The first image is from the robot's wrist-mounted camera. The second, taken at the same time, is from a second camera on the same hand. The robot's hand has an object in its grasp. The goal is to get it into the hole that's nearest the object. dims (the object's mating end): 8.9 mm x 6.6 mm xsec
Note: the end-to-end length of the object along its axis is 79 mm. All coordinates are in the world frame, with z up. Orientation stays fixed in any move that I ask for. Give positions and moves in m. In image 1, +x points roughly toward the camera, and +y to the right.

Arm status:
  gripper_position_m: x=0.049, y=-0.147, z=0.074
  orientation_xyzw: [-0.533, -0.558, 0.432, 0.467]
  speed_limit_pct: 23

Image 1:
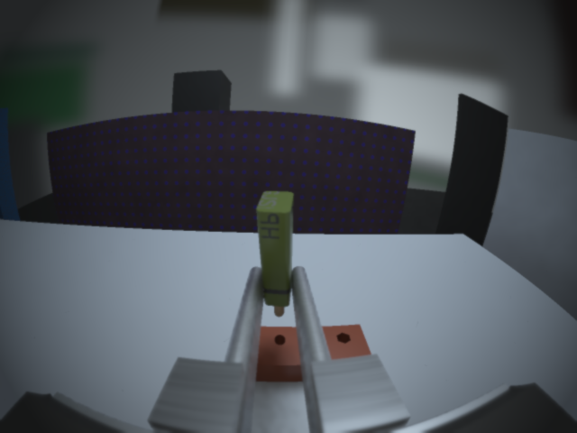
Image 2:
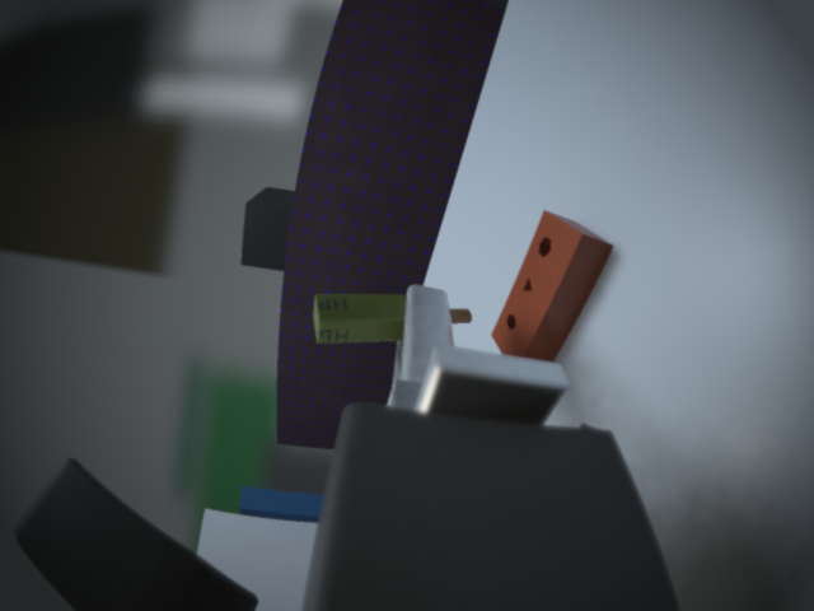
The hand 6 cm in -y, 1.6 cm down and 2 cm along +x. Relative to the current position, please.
x=0.020, y=-0.060, z=-0.016

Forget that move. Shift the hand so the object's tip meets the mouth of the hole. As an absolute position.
x=0.051, y=-0.146, z=0.048
